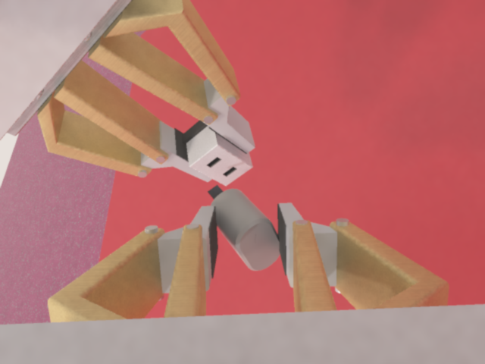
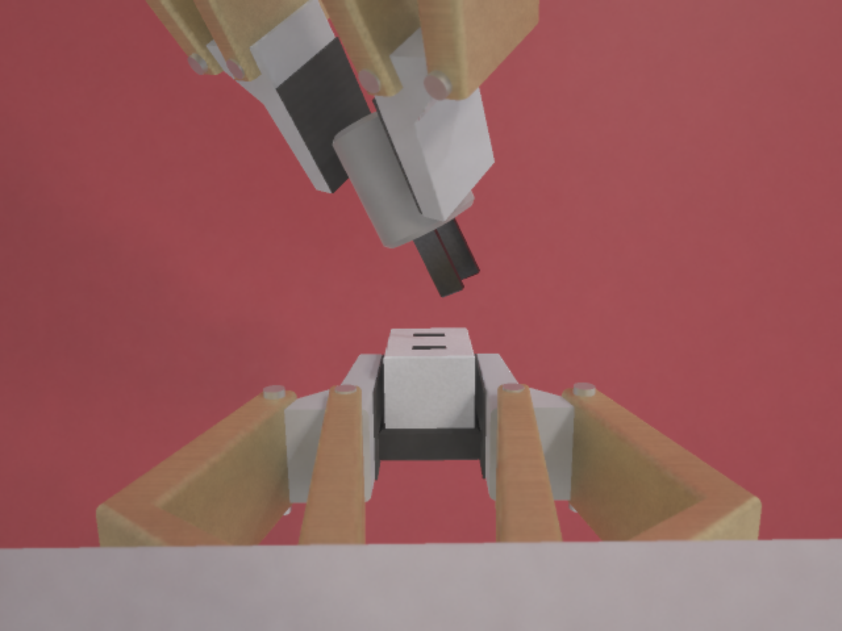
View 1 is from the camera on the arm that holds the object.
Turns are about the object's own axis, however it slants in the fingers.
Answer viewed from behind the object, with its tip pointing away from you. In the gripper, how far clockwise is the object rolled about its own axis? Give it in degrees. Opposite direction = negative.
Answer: -21
